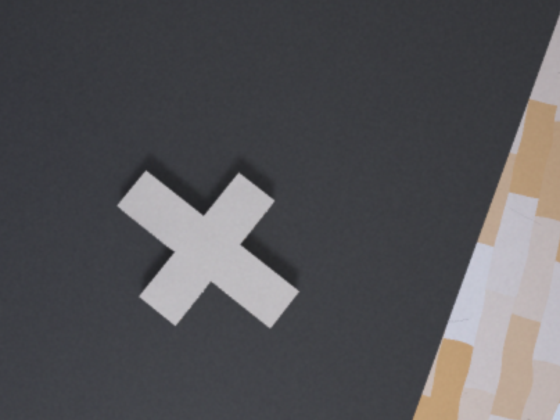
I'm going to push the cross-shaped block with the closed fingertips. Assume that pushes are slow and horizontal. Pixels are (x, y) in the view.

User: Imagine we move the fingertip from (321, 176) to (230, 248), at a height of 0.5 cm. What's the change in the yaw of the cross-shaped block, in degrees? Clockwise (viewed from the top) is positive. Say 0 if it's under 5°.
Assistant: 0
